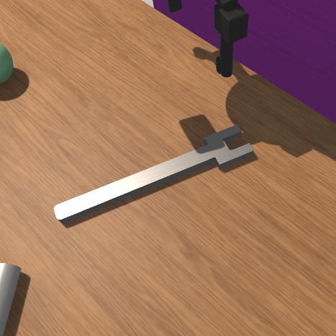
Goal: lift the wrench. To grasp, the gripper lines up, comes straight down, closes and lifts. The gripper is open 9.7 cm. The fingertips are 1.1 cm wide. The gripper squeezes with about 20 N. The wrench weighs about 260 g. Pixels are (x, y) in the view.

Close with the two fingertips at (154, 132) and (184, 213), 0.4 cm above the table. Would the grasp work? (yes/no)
yes
